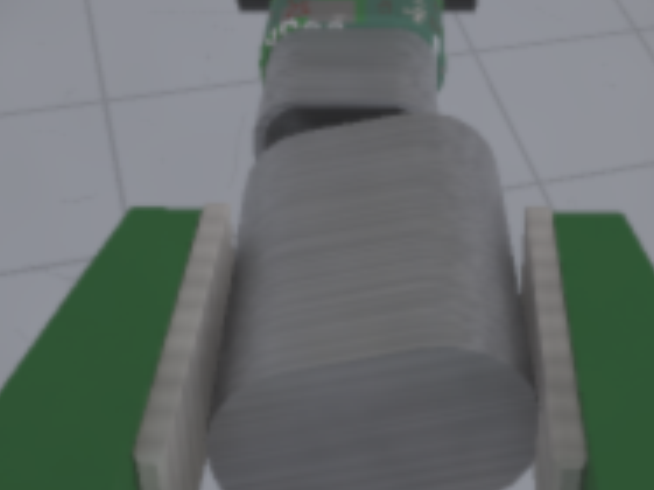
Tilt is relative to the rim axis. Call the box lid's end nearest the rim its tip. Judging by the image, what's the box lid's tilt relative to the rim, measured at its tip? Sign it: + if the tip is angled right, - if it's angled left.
-2°
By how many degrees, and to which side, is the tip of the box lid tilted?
2° to the left
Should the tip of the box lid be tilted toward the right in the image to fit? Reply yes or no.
yes
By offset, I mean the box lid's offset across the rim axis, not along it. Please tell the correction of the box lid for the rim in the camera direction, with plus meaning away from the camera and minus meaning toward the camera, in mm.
+2.4 mm
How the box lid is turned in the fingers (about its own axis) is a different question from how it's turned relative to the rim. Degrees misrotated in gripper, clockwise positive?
-11°
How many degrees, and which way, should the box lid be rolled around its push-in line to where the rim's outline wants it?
11° clockwise.
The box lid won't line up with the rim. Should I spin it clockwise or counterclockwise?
Spin it 11° clockwise.
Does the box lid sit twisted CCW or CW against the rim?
It sits twisted 11° CCW.
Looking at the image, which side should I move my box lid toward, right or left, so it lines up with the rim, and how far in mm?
Left, 2.9 mm
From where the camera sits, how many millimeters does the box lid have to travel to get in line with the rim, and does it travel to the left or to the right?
2.9 mm, to the left
